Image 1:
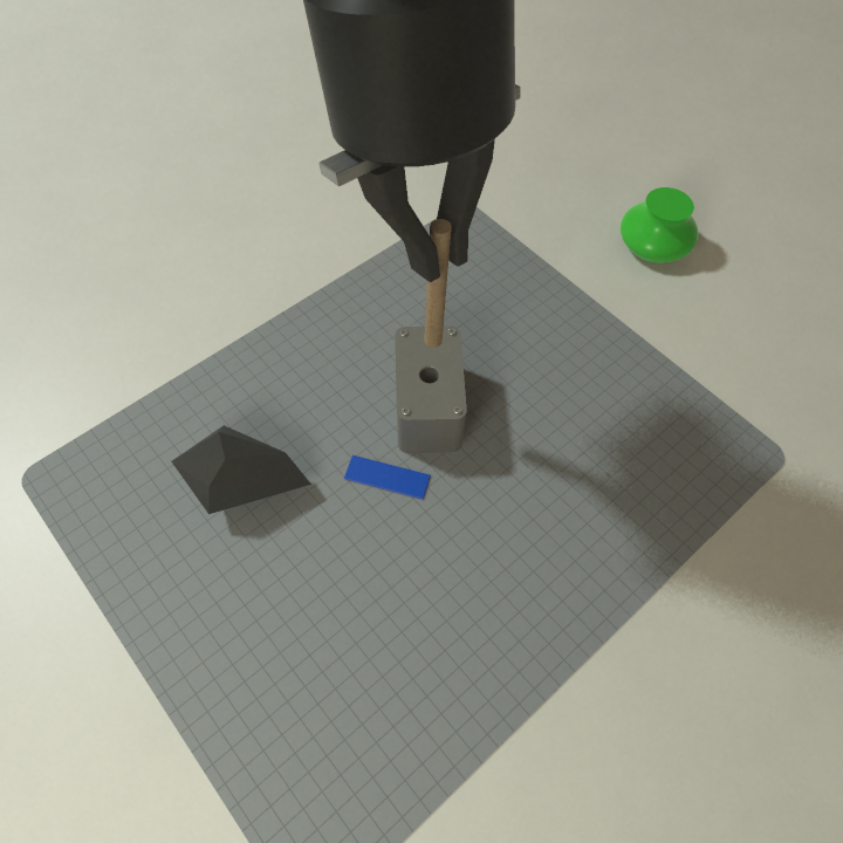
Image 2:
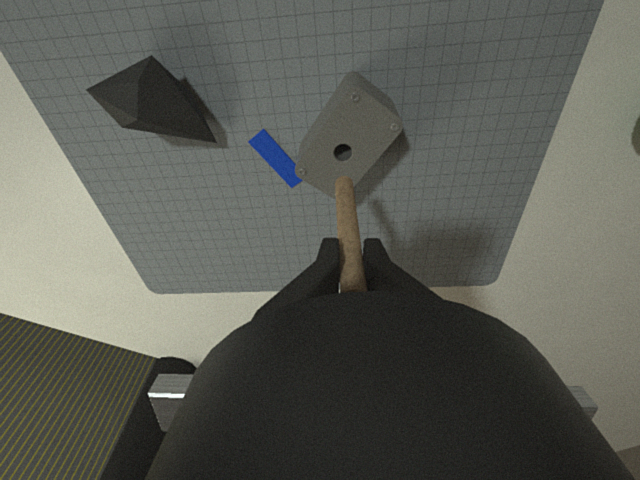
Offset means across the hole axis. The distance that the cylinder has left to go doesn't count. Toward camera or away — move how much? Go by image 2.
2.2 mm toward the camera.
